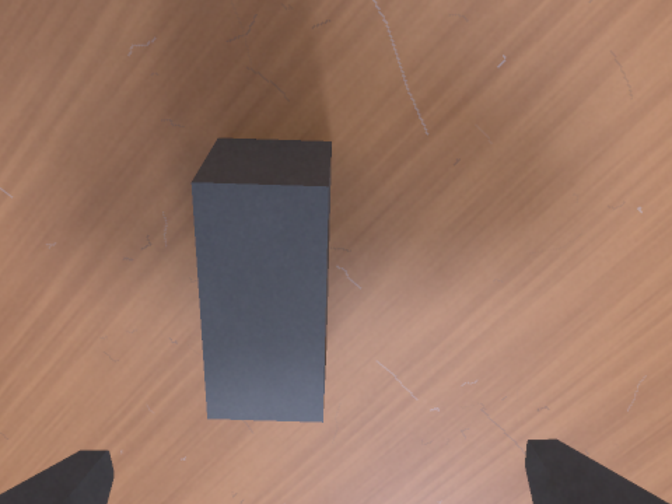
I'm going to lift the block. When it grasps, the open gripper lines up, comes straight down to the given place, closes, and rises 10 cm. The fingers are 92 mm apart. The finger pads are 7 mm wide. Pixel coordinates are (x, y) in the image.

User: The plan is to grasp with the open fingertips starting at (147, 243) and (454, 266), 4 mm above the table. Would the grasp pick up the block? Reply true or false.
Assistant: true
